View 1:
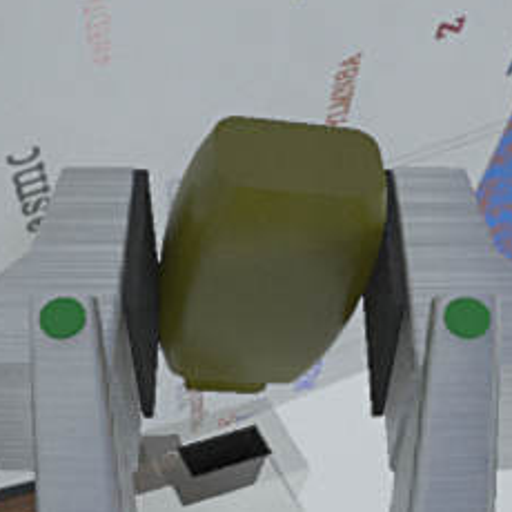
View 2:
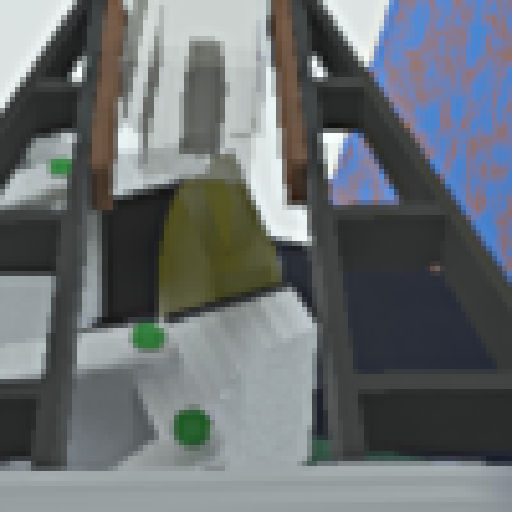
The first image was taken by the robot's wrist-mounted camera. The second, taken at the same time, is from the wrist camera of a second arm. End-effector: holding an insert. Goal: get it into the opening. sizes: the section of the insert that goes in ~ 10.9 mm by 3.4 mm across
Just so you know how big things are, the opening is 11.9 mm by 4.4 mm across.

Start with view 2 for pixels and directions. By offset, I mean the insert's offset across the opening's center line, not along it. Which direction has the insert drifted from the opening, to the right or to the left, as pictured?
It has drifted to the right.
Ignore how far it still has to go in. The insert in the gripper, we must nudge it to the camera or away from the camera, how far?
Away from the camera, 1.3 mm.
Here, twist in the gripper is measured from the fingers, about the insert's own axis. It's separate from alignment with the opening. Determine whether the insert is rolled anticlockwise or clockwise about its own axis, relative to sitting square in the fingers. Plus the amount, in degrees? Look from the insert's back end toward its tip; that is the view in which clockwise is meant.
anticlockwise, 4°
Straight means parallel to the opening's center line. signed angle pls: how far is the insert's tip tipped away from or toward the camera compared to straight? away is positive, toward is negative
+4°
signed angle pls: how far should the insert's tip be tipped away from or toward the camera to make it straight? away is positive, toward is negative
-4°
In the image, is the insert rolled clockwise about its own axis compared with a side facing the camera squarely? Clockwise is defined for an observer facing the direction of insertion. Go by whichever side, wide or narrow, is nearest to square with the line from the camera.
yes
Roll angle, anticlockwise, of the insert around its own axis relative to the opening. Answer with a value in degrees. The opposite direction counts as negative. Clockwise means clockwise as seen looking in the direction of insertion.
-23
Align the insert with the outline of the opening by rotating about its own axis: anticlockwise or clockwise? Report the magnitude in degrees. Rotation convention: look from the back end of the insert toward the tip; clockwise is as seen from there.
anticlockwise, 23°
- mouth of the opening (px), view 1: (224, 450)
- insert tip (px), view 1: (221, 383)
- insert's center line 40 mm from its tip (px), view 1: (291, 181)
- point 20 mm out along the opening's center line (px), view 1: (257, 360)
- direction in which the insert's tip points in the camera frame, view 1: [-0.20, 0.64, 0.74]
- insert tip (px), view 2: (234, 177)
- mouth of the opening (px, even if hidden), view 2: (204, 116)
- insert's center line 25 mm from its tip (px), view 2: (216, 296)
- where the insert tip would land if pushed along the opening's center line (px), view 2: (234, 123)
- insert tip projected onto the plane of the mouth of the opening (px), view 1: (206, 430)
